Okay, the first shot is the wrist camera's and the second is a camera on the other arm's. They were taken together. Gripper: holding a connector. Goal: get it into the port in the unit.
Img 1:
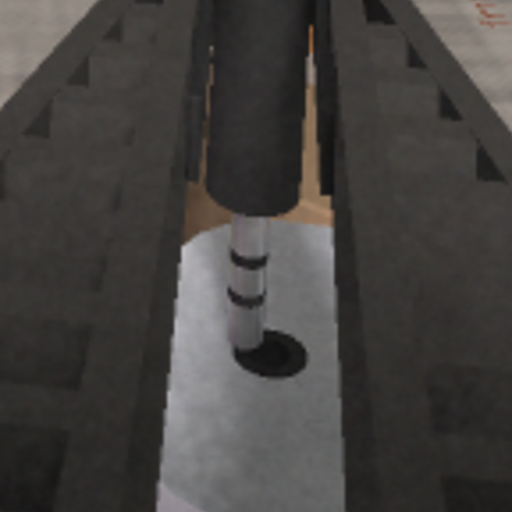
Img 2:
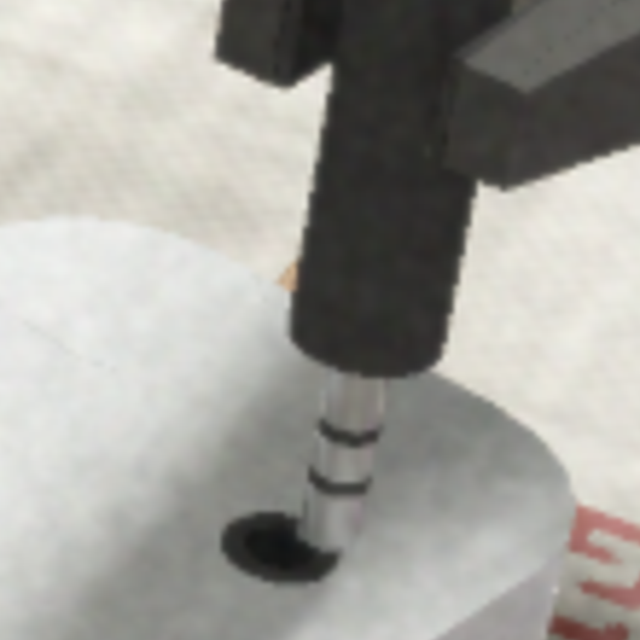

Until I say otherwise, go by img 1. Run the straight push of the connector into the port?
No. Tilt the connector's tail end 2.2° farther from the camera, pivoting on its tip. Shift the connector 2.5 mm right and 0.9 mm farther from the camera. Then slide it straight in.
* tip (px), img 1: (243, 341)
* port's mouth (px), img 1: (269, 353)
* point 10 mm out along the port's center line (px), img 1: (272, 241)
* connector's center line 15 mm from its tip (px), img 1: (253, 177)
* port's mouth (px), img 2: (279, 548)
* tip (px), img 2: (327, 541)
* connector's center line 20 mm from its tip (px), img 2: (383, 244)
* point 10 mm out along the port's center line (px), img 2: (306, 409)
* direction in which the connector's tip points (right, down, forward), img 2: [-0.04, 0.83, 0.55]
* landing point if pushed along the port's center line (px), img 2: (323, 560)
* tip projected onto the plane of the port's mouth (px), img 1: (243, 357)
